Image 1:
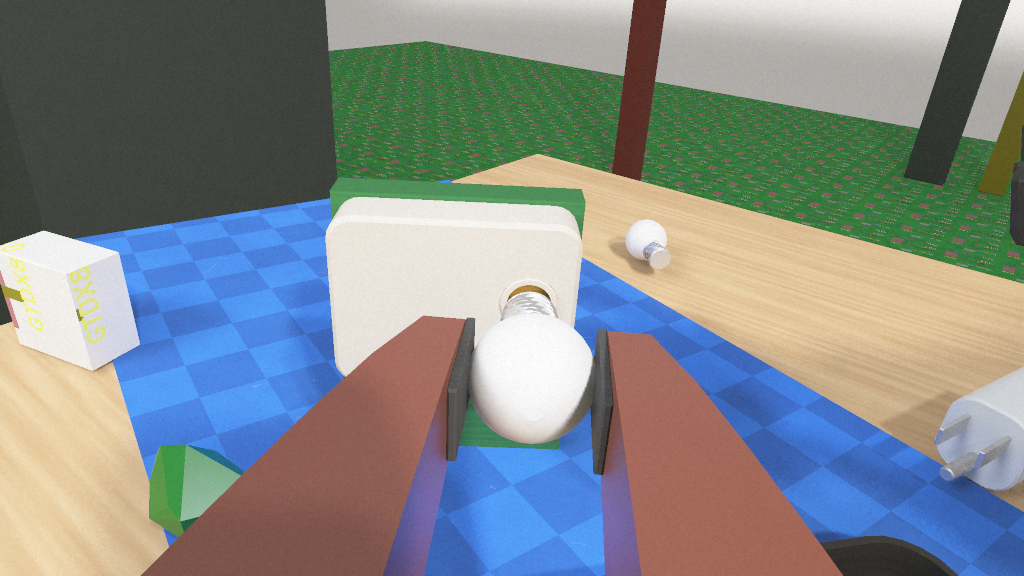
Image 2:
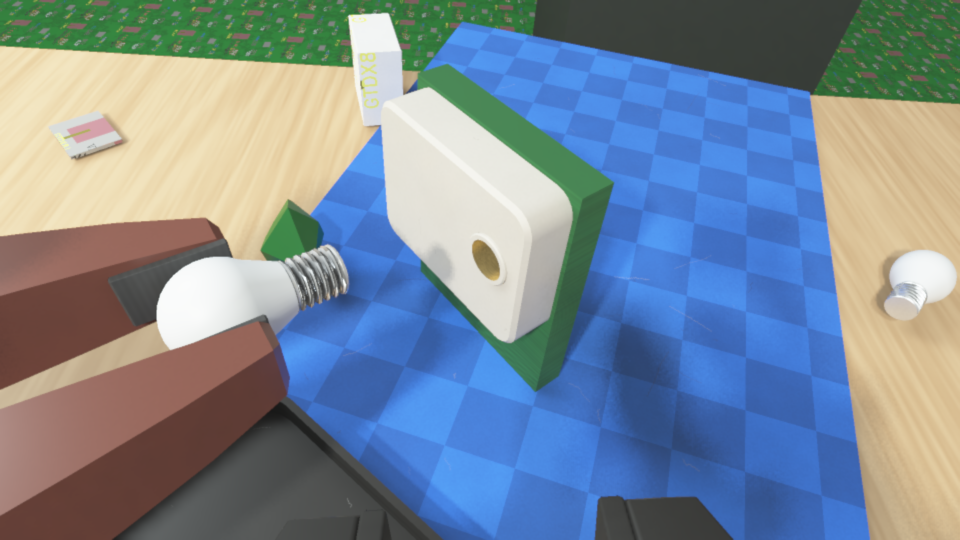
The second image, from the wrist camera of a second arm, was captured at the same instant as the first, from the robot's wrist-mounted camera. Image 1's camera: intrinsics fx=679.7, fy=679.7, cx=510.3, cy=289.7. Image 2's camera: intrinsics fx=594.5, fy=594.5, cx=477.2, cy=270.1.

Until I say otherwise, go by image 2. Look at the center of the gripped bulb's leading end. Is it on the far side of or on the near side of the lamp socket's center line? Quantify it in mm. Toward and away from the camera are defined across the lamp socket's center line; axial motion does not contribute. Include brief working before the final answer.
Image 2: leading end at [337, 268], lamp socket at [485, 260]
Image 1: leading end at [529, 316], lamp socket at [528, 305]
Let g be the gap along the axis, d the offset away from image 2's camera, and s the offset downward in image 2
s ≈ -14.6 mm
In image 2 it looks 30.1 mm out along the axis: 0.88 g + 0.47 d + 0.02 s = 30.1
In image 1 it looks -0.1 mm across the axis (right is positive): -0.71 d + 0.7 s = -0.1
Solving: g = 42.1 mm, d = -14.3 mm
So: Near side, 14.3 mm

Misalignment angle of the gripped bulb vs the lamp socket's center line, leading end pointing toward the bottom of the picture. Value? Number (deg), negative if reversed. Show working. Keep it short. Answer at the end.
Leading end at [337, 268]
30 mm back along its center line: [199, 320]
If it were straight, that would be at [203, 331]
The difference has a component of 10.7 px toward the top of the picture
At about 5.06 px/mm, that's 10.7 / 5.06 = 2.1 mm
Its back end leans asin(2.1 / 30) = 4° that way, so its leading end points toward the bottom of the picture
So: 4

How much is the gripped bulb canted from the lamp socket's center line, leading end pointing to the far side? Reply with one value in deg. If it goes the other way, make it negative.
3

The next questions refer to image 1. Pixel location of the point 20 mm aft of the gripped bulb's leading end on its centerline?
[531, 361]

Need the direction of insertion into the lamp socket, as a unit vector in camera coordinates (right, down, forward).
[-0.01, -0.46, 0.89]

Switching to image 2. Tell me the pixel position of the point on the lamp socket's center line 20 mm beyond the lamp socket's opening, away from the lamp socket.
[426, 291]

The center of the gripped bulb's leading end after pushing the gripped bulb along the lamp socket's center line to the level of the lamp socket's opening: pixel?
[484, 199]

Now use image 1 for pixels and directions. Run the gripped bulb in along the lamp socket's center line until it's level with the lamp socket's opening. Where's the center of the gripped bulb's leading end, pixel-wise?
[524, 237]

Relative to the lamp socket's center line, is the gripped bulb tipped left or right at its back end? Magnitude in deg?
0 degrees
